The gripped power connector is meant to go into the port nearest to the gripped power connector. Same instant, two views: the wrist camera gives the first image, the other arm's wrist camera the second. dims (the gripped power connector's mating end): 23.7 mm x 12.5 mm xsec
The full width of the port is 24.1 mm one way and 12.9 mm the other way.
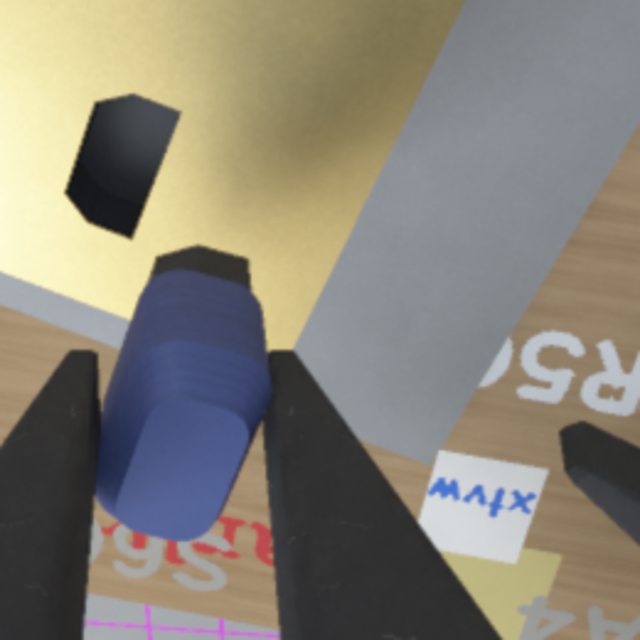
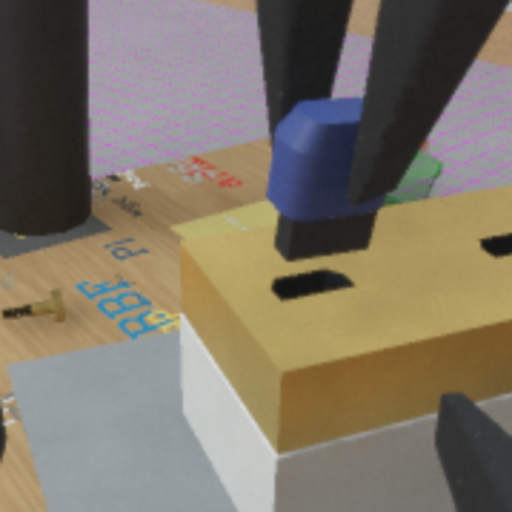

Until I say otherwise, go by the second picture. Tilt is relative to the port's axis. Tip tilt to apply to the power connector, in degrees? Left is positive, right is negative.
-6°

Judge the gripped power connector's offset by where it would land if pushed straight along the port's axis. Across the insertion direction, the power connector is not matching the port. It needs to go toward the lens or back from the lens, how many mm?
Back from the lens, 18 mm.

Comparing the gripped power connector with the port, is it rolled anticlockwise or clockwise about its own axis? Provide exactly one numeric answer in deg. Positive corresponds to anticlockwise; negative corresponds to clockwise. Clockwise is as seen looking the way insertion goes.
2

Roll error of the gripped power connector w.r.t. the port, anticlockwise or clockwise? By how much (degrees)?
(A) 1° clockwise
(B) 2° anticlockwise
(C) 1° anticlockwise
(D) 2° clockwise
B

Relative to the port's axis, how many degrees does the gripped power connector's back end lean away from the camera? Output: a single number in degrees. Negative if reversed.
-5
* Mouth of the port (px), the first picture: (117, 163)
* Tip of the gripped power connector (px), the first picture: (180, 314)
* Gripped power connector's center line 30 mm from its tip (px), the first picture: (180, 443)
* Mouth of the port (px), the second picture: (309, 283)
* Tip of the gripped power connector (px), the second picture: (316, 243)
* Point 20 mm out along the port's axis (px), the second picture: (314, 219)
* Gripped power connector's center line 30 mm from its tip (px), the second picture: (338, 133)
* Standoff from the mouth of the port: 22 mm
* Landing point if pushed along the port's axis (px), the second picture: (311, 316)
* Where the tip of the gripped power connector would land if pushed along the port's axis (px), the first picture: (200, 242)

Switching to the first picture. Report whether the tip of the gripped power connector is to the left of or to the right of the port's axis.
Right

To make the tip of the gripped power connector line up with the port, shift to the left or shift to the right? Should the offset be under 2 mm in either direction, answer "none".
Left
